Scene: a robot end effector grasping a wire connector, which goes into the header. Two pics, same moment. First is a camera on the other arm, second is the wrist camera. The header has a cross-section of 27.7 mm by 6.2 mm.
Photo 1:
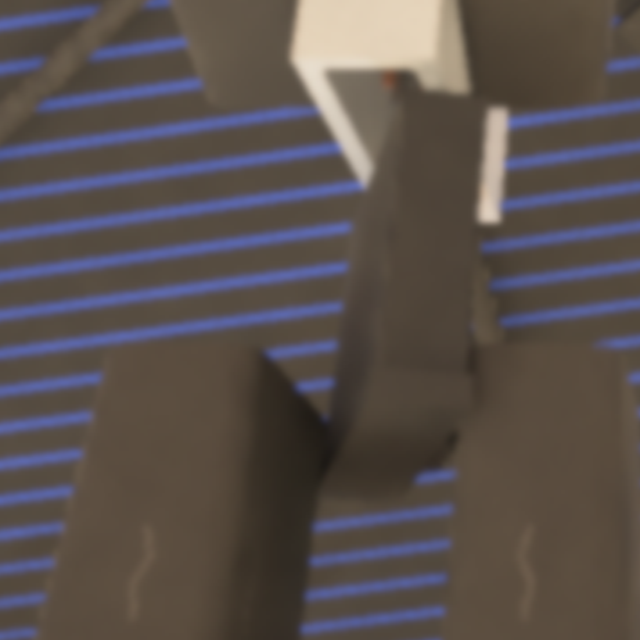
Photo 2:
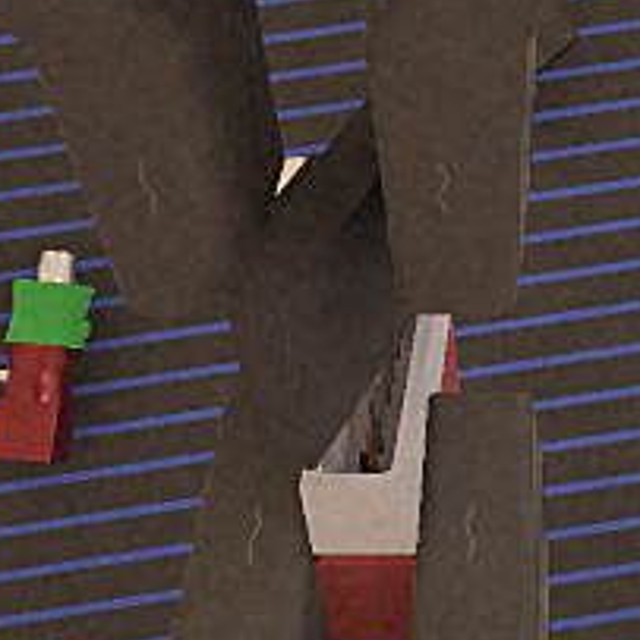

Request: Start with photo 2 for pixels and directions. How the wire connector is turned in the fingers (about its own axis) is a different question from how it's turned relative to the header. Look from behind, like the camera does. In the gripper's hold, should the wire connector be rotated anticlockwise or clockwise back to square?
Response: It should be rotated anticlockwise by 19 degrees.
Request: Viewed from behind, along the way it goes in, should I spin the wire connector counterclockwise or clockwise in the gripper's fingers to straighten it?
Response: counterclockwise
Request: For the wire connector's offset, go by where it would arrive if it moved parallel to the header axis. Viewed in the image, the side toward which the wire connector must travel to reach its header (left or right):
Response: Right
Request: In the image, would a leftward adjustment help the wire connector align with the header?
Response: No
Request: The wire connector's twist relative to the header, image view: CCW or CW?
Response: CW
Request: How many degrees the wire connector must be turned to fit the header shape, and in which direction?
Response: 19° counterclockwise
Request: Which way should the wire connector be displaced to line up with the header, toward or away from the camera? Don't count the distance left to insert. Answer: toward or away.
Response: away
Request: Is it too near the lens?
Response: Yes
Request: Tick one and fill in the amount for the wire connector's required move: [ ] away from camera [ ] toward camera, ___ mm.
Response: Away from camera, 1.6 mm
